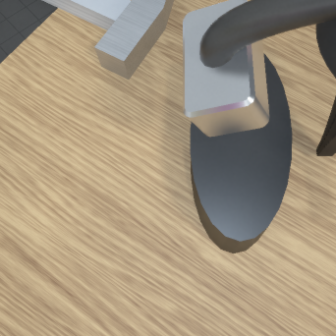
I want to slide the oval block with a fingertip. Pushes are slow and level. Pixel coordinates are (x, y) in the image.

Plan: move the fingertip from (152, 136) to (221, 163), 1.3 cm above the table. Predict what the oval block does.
It slides, and turns counterclockwise by about 15° (seen from above).

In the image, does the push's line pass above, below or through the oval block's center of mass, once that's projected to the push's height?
Below it

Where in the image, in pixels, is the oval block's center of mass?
(237, 144)

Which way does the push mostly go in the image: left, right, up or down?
right
